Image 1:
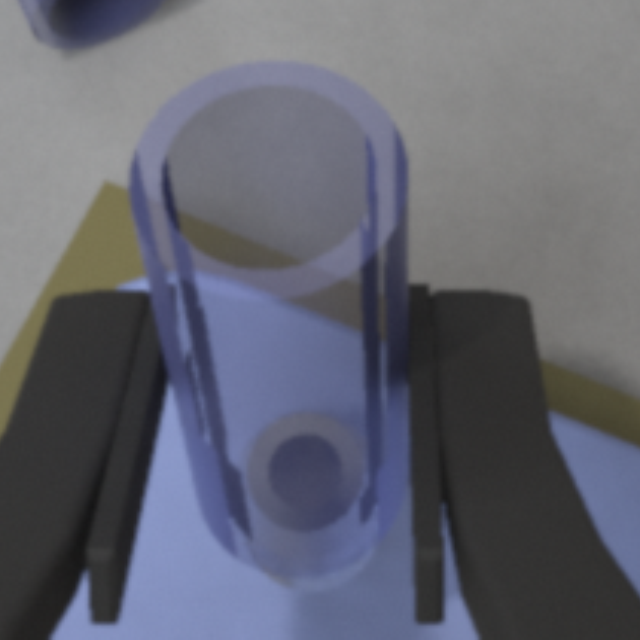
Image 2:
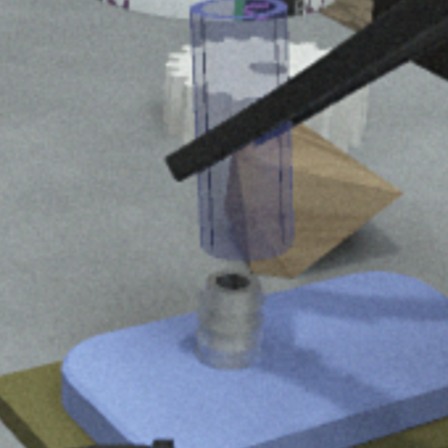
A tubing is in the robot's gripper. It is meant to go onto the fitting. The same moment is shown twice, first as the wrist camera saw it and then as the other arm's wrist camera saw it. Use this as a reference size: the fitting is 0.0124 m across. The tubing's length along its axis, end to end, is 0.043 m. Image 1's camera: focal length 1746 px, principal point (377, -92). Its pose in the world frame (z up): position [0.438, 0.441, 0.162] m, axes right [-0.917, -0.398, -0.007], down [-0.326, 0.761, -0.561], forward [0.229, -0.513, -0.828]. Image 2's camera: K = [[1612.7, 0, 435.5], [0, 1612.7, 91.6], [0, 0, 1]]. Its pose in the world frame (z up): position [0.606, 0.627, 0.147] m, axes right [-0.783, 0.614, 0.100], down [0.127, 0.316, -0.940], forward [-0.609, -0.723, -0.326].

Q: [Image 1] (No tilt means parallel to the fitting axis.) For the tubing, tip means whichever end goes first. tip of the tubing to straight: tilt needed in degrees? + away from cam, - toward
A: +7°
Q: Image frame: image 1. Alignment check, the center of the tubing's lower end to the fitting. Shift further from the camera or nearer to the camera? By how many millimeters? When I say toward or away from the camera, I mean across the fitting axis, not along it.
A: further, 2 mm
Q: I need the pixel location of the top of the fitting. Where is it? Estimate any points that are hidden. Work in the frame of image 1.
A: (305, 471)
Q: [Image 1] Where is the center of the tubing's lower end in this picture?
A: (301, 472)
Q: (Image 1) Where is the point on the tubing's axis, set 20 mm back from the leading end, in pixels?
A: (288, 355)
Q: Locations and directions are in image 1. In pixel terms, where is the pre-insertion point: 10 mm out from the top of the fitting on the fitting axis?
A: (299, 433)
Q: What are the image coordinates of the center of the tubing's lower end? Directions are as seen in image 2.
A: (247, 244)
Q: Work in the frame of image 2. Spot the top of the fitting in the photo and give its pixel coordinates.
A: (233, 281)
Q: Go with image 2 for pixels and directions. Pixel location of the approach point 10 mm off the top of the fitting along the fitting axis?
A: (236, 231)
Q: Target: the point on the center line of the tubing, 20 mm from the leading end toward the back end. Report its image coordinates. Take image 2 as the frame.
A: (243, 137)
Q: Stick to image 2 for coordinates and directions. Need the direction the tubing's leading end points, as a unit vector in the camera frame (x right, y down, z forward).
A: [0.00, 0.96, 0.28]
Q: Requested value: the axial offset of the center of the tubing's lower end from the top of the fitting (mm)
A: 8 mm
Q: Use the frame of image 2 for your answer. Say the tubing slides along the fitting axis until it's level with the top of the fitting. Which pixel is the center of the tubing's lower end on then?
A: (244, 285)
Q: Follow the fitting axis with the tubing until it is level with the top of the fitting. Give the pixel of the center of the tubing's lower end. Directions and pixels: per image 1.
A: (305, 501)
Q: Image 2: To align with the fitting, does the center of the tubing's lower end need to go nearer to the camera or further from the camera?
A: further
